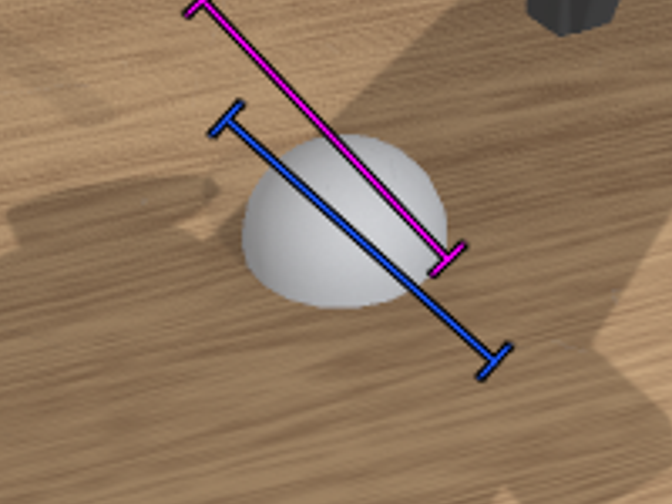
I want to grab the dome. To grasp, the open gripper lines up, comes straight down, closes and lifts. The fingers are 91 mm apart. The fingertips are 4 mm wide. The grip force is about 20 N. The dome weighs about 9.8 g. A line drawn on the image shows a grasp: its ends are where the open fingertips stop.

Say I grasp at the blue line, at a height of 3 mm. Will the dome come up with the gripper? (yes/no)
yes
